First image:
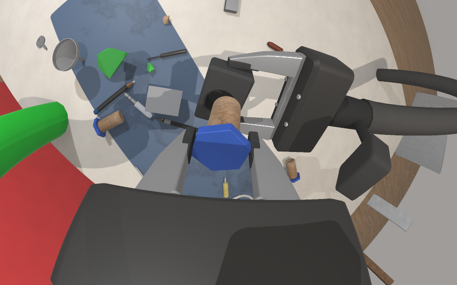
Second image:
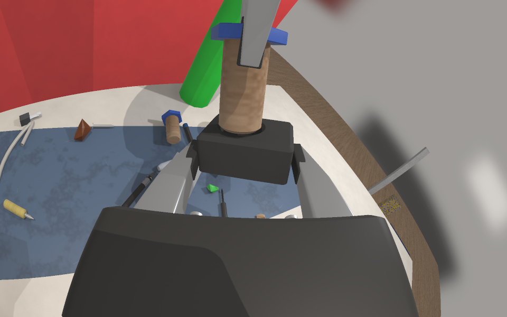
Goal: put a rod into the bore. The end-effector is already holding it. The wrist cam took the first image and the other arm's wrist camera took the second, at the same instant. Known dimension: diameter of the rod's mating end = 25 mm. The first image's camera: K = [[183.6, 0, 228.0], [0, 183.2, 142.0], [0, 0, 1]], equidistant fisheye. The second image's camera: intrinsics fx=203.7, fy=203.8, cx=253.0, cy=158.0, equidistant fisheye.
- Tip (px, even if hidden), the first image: (226, 107)
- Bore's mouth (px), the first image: (219, 104)
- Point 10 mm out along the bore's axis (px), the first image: (218, 110)
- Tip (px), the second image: (239, 127)
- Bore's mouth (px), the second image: (241, 125)
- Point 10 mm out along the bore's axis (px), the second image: (242, 110)
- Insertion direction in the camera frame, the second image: [-0.07, 0.84, 0.54]
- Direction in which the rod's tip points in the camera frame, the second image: [-0.10, 0.87, 0.49]
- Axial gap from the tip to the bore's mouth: 1.8 mm
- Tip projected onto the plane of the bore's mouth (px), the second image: (239, 129)
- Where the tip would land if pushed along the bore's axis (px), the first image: (226, 106)
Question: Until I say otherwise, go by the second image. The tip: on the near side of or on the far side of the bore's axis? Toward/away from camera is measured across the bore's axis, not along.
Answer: Near side
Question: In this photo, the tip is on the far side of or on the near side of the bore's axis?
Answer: Near side
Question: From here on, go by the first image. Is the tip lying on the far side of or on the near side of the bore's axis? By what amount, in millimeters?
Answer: Far side, 1.3 mm
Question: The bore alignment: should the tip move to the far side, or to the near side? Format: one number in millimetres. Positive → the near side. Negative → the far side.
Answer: +1.3
